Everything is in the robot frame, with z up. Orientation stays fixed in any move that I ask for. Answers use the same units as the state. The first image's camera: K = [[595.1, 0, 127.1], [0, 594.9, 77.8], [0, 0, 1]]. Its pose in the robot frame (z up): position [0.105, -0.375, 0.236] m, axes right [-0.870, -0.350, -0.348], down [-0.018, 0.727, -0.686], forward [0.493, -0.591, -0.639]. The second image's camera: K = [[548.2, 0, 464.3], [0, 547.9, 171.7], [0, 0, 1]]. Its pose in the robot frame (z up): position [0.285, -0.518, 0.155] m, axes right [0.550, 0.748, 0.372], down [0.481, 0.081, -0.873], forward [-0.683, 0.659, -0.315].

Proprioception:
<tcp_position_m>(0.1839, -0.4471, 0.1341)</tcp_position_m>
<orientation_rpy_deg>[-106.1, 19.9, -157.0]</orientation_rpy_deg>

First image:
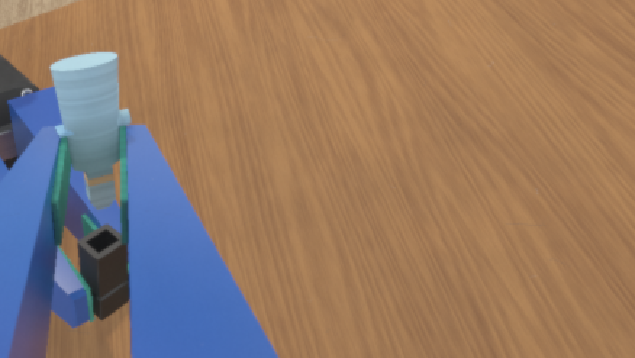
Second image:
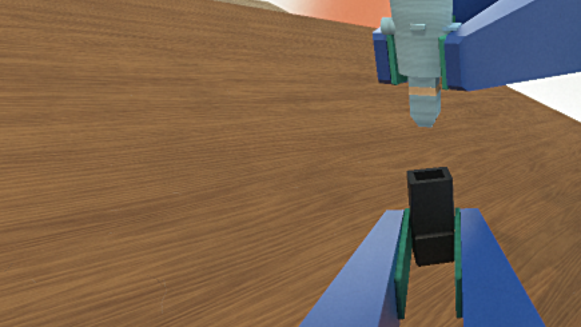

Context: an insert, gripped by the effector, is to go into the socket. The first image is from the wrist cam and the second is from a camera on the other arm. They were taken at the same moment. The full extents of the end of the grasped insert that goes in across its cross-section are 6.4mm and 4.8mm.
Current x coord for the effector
0.1839
